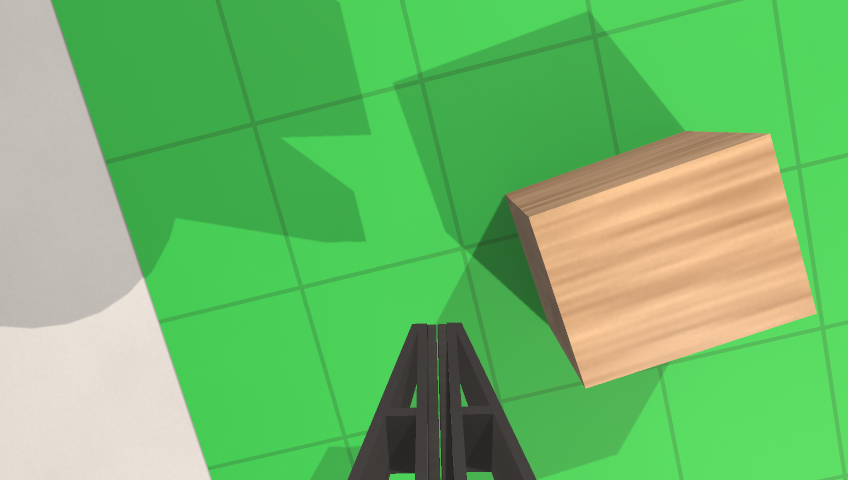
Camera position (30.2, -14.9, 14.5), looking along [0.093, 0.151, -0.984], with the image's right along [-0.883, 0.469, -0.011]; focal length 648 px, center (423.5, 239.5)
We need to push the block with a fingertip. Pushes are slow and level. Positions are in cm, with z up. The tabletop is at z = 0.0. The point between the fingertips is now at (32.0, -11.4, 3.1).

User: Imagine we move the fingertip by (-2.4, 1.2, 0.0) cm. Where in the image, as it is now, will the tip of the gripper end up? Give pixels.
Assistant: (585, 341)

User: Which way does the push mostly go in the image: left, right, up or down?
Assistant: right

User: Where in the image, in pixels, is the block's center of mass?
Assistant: (640, 246)

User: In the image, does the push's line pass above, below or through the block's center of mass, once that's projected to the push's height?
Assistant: Below it

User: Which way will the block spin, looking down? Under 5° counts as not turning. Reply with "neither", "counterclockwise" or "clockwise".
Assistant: counterclockwise

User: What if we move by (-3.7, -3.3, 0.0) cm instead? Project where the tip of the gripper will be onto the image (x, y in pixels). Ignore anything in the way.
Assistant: (542, 85)

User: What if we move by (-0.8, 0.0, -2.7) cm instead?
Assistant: (466, 286)

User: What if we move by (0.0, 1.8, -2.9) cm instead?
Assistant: (472, 367)
